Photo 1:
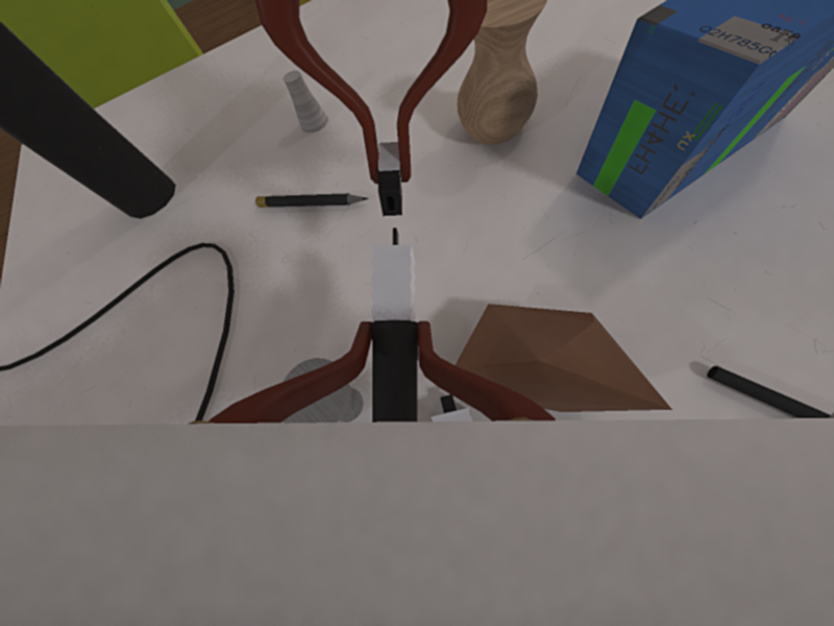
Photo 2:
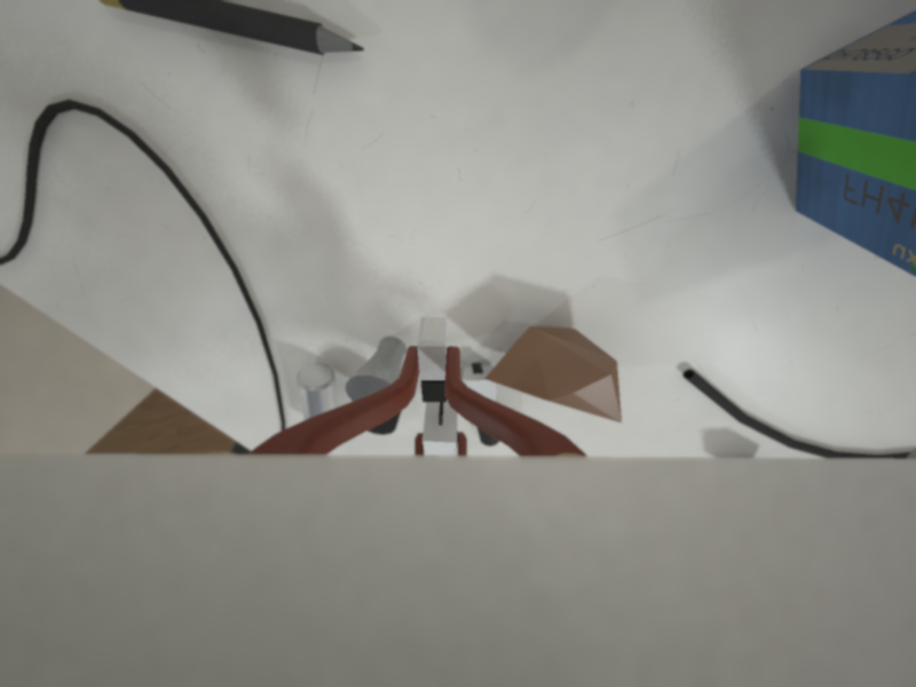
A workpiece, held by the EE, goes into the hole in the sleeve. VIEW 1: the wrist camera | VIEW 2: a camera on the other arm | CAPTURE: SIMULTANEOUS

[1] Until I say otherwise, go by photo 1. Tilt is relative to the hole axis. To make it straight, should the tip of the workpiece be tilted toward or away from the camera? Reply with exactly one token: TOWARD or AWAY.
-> AWAY

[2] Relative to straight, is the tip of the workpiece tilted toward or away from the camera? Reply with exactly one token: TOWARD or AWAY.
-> TOWARD

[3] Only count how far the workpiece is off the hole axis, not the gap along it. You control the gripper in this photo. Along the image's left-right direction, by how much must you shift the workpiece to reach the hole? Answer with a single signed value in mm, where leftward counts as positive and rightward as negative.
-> +1.6 mm

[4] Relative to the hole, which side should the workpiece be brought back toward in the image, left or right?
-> Left

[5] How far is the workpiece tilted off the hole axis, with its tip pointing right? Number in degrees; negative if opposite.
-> 0.2

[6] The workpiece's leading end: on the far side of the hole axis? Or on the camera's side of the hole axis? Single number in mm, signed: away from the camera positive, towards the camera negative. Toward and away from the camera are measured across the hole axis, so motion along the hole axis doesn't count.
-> 0.2

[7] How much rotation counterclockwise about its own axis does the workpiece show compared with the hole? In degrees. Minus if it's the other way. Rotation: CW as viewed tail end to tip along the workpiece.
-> 1.8
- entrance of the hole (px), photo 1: (390,204)
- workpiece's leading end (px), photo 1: (395,230)
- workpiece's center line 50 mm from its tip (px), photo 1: (395,388)
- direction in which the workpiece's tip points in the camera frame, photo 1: [-0.01, -0.99, 0.14]
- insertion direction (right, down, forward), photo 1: [-0.03, -0.92, 0.40]
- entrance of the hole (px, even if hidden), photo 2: (435,388)
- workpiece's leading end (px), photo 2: (441,408)
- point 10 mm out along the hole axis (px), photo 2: (436,408)
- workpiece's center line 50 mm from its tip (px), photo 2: (440,448)
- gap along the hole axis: 10.9 mm
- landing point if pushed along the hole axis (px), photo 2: (440,387)
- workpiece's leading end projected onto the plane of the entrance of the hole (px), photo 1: (395,205)

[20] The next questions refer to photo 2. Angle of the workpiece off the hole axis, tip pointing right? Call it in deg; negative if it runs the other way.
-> 0.7
